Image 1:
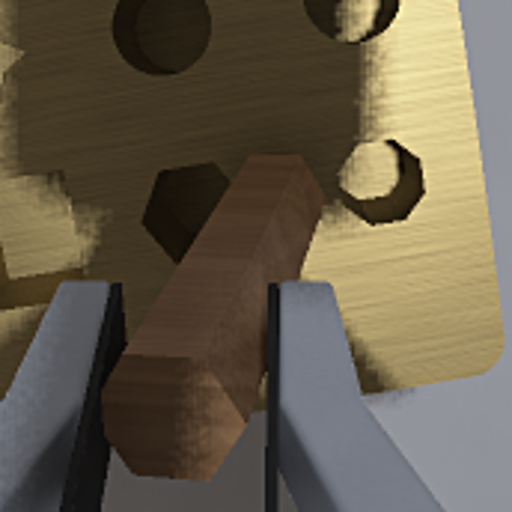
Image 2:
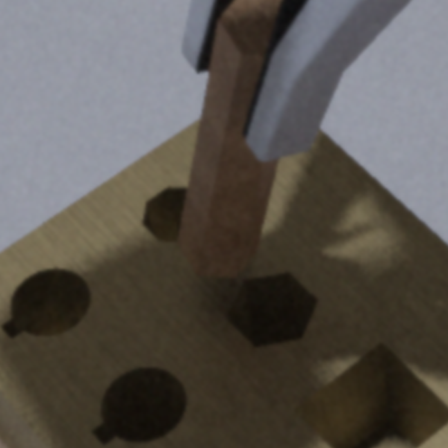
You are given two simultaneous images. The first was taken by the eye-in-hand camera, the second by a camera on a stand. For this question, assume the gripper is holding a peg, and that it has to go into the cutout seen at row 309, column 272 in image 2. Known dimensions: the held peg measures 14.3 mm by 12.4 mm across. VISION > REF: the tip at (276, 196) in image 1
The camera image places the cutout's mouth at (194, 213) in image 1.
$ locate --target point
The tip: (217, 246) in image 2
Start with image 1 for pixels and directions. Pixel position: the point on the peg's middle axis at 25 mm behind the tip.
(244, 260)

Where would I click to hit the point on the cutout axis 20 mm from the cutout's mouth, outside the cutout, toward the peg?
(182, 237)

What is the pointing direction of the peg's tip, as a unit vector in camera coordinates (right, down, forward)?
[0.15, -0.34, 0.93]

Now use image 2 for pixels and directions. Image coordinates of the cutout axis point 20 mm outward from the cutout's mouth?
(262, 244)

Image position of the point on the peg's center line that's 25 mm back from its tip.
(234, 166)

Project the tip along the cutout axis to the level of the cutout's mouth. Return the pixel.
(222, 270)

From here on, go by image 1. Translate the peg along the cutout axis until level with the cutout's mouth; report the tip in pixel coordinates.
(276, 189)

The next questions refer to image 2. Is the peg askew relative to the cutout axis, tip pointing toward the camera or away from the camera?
away

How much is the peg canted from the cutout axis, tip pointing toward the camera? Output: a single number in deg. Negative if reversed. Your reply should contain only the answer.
-4.6

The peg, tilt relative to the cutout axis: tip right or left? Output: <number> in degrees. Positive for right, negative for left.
-12.0

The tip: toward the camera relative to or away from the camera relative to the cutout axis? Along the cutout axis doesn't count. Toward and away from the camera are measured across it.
away

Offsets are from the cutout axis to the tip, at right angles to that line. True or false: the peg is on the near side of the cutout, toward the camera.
False

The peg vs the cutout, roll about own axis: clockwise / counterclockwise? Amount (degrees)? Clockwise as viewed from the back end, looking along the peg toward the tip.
9.5 degrees clockwise

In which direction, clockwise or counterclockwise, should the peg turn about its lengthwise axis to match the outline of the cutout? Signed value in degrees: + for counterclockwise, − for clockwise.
9.5
